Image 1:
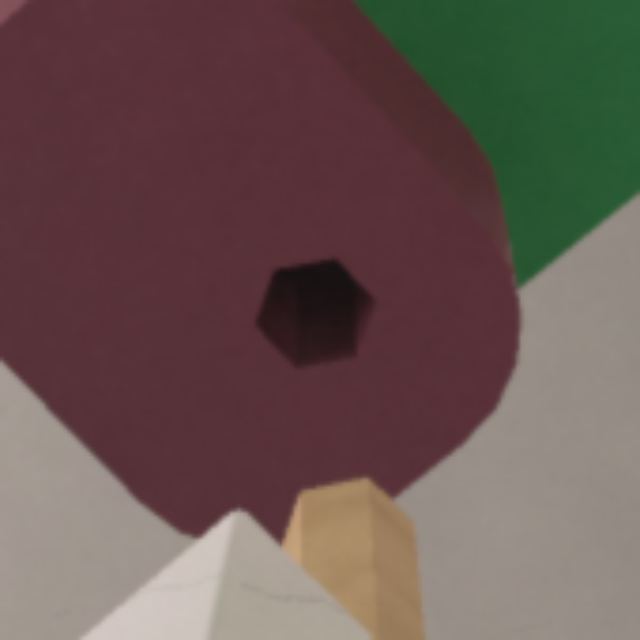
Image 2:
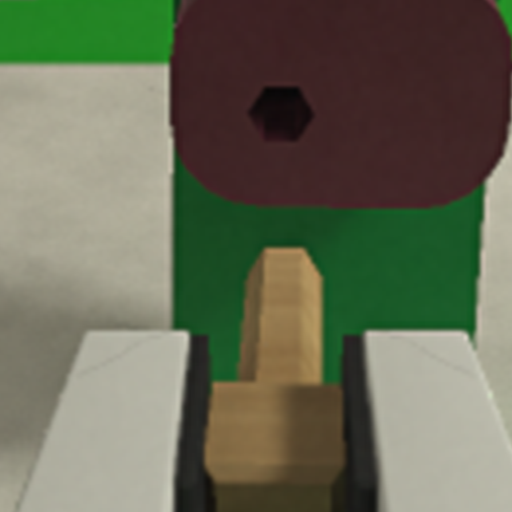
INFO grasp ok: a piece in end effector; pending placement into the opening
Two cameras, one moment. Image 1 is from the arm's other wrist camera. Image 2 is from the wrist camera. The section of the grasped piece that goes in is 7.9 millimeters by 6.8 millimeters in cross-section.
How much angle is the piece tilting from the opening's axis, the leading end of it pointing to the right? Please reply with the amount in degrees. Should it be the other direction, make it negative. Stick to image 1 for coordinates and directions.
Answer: -1
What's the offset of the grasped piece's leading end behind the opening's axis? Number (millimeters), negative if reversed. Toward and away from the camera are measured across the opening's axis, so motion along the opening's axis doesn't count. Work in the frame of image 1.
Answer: -2.3
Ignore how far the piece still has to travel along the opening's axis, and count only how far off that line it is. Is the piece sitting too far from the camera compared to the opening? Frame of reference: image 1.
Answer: No
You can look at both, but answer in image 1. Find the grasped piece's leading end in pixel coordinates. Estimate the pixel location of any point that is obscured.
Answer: (347, 533)
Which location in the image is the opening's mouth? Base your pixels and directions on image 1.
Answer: (315, 313)
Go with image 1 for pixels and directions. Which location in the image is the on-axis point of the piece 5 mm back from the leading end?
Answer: (348, 576)
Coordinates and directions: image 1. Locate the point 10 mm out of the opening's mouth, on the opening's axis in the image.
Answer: (314, 369)
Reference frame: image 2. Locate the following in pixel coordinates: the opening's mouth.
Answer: (280, 114)
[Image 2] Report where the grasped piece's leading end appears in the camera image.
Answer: (284, 274)
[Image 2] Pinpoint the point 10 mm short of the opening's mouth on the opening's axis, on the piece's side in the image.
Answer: (281, 143)
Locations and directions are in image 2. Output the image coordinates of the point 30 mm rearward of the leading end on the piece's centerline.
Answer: (277, 442)
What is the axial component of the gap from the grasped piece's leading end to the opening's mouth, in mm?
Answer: 38.3 mm
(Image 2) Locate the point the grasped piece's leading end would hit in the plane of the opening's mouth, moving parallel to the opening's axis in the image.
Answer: (282, 135)
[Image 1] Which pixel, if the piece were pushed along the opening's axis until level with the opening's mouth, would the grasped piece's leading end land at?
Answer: (345, 284)
